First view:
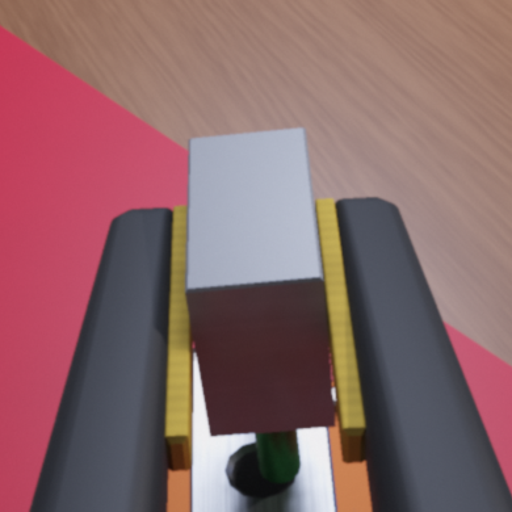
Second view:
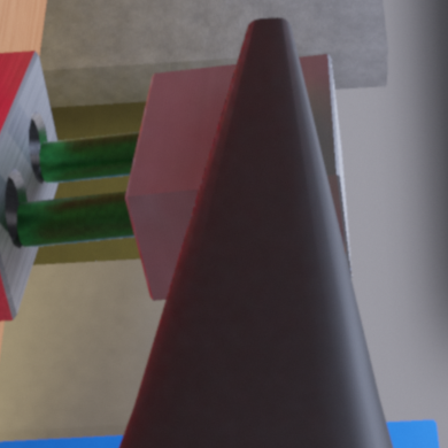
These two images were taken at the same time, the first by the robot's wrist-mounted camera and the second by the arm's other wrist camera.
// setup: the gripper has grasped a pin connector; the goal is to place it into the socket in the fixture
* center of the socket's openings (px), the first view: (259, 428)
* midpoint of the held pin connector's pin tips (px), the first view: (277, 425)
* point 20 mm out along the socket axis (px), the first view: (252, 301)
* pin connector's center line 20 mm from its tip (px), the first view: (262, 299)
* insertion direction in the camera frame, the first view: [0.05, 0.83, 0.56]
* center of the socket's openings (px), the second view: (28, 176)
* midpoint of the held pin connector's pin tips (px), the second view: (35, 192)
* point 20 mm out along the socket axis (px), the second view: (212, 165)
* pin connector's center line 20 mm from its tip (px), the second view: (216, 173)
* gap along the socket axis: 0 mm
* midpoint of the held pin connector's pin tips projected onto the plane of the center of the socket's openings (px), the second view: (32, 192)
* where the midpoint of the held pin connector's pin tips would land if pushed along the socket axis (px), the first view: (277, 427)

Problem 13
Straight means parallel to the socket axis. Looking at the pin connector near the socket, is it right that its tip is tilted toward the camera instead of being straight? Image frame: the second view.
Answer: No

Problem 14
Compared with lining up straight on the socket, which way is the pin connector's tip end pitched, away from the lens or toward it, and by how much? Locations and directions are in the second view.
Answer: Away from the lens, 2°

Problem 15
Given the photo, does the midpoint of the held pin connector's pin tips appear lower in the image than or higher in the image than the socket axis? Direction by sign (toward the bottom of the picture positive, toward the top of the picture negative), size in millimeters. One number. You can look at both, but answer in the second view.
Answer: 2

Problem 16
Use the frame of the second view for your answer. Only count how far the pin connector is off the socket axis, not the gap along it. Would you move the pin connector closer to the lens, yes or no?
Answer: Yes

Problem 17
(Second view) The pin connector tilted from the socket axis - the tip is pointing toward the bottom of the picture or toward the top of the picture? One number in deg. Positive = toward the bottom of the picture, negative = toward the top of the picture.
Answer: 3

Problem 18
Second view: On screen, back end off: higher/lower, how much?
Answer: Higher, 3°

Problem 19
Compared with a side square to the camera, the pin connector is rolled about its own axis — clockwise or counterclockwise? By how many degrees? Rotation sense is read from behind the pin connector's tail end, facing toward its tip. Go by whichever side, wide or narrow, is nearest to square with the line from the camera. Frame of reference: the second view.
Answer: 33 deg counterclockwise
